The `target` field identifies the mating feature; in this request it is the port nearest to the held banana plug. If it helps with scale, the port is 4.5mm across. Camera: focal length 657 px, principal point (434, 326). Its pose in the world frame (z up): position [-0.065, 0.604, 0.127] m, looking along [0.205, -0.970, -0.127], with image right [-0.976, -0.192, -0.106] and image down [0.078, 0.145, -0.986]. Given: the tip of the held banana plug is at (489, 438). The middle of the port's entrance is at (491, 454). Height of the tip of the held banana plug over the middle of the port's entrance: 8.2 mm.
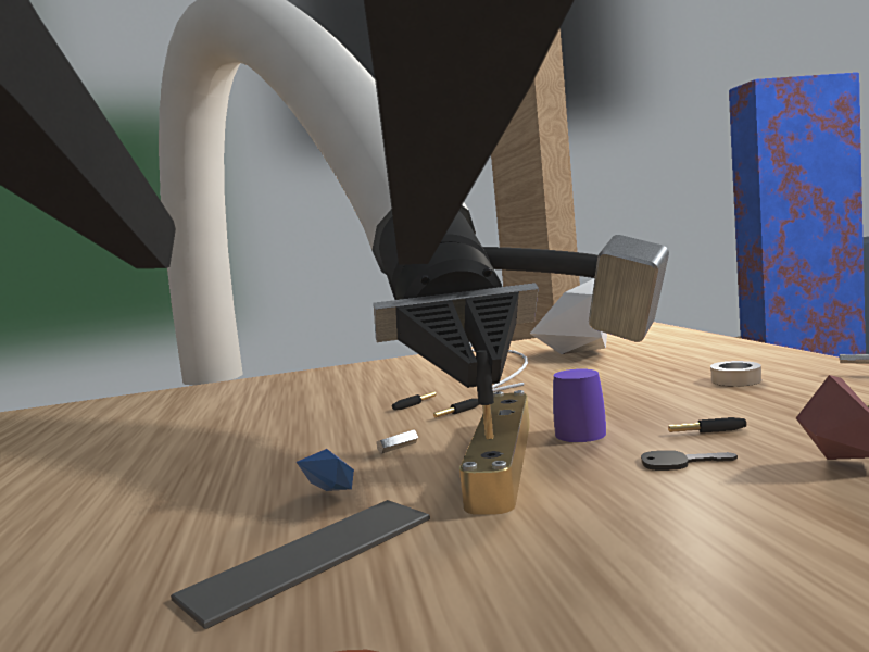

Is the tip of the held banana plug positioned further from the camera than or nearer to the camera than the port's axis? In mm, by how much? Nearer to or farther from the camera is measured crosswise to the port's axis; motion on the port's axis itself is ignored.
0 mm
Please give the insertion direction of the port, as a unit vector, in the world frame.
[0.00, 0.00, -1.00]
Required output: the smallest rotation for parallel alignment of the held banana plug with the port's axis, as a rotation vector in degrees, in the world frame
[0, 0, 0]
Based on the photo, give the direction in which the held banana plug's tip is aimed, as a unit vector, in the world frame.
[0.00, 0.00, -1.00]
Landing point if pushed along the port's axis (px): (491, 454)
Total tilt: 0 degrees
